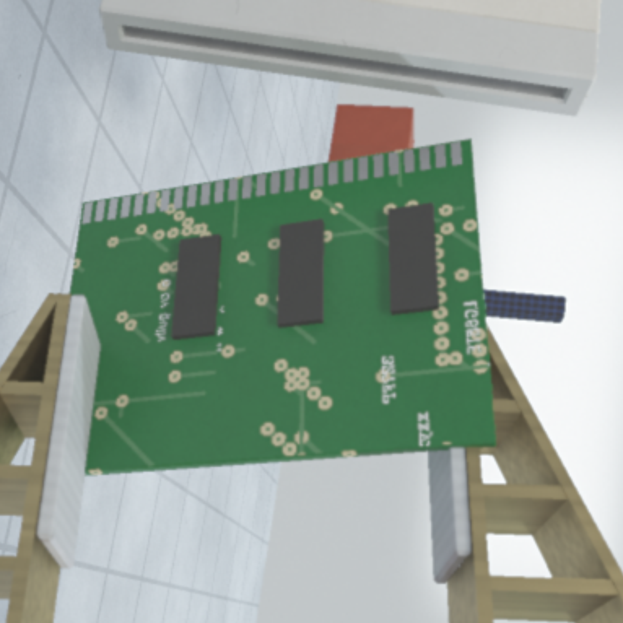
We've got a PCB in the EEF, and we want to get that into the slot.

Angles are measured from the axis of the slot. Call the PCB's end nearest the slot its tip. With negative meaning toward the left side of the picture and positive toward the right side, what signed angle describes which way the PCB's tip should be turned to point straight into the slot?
+8°

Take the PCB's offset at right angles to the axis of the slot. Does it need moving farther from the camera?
No.

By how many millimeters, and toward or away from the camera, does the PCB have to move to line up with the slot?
16.1 mm toward the camera.

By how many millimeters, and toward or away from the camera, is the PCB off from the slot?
16.1 mm away from the camera.

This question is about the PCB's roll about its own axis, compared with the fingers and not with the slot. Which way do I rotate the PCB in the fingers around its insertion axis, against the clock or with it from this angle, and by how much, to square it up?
With the clock, 17°

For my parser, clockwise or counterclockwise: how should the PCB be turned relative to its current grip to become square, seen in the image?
clockwise

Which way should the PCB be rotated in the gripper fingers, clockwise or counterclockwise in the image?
Clockwise

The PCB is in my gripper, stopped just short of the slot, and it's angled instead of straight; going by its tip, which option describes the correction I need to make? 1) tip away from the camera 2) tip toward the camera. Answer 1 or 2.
2

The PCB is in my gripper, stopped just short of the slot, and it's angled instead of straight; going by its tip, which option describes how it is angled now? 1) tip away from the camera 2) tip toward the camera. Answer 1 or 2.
1

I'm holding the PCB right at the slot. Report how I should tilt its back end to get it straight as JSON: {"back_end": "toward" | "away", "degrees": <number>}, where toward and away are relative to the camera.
{"back_end": "away", "degrees": 4}

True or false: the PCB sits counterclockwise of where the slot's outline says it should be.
True.

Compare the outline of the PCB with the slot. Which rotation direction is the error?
Counterclockwise

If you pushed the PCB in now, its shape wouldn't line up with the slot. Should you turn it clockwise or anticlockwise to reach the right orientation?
Turn it clockwise.

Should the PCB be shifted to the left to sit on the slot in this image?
No

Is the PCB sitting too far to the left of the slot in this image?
Yes

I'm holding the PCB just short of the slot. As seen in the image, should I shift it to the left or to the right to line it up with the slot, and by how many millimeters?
To the right, 6.4 mm
